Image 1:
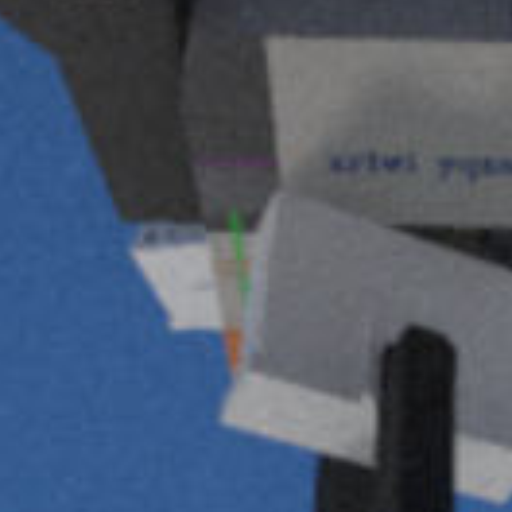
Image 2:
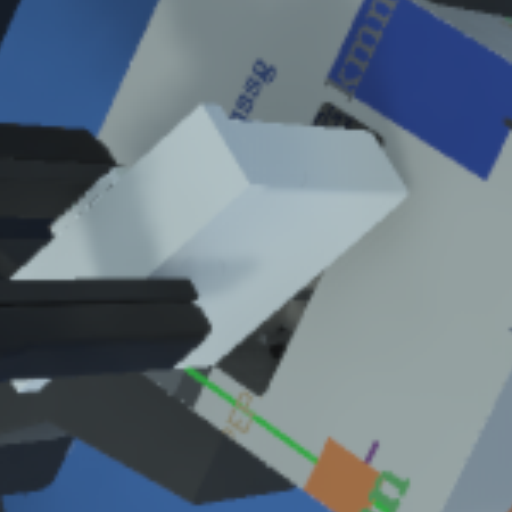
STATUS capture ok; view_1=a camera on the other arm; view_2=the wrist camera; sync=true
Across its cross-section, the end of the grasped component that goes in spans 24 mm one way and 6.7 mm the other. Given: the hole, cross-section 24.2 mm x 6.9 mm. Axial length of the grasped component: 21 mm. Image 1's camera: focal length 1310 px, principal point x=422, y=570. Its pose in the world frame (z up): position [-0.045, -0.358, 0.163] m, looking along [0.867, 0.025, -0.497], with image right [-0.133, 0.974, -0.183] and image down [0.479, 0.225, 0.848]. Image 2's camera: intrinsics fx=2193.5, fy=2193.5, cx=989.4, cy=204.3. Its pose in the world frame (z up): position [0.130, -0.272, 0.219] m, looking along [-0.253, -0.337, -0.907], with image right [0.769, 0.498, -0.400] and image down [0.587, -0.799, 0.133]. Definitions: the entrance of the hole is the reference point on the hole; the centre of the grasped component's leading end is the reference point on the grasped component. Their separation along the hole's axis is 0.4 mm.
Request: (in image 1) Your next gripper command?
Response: Twist the grasped component 25 degrees anticlockwise, as seen from its back end. Then push it straight in.

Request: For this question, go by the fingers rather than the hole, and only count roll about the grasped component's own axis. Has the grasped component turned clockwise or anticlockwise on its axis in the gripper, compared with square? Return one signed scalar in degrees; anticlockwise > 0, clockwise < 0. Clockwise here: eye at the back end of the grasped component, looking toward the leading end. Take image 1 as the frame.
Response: 0

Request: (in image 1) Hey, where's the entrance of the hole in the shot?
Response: x=392, y=253

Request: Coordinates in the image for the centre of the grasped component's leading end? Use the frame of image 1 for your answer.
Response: x=391, y=256

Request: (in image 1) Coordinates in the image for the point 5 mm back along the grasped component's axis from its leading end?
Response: x=390, y=298

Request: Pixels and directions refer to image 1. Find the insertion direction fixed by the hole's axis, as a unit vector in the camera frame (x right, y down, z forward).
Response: [0.02, -0.86, 0.52]

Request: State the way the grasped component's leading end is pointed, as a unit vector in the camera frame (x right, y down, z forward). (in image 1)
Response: [0.02, -0.86, 0.52]

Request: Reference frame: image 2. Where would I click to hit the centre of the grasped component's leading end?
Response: x=289, y=249

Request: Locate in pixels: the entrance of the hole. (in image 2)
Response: x=293, y=249

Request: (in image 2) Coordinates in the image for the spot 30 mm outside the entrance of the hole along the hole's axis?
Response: x=12, y=249

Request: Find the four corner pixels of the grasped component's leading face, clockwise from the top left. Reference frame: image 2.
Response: x=172, y=302, x=370, y=127, x=412, y=194, x=211, y=369

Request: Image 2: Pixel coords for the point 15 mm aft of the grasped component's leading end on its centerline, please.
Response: x=161, y=250

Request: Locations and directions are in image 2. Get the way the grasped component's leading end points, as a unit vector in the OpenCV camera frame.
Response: [0.34, 0.02, 0.94]

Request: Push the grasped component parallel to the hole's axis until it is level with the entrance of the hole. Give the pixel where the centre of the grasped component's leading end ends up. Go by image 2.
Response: x=293, y=249

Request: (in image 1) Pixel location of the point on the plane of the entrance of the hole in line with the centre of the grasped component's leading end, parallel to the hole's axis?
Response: x=392, y=253

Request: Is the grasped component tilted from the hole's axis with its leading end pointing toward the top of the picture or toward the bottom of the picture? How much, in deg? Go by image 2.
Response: 0 degrees
